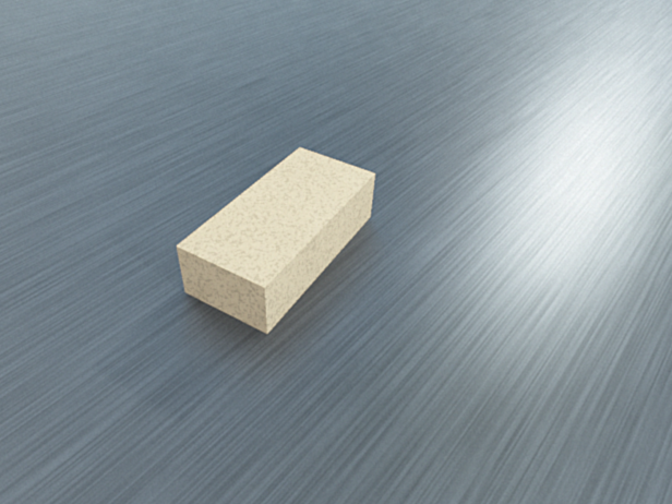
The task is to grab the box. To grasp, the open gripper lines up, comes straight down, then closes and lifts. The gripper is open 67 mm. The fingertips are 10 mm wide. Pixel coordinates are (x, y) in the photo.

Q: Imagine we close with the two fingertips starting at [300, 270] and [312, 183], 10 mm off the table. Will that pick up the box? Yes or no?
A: No
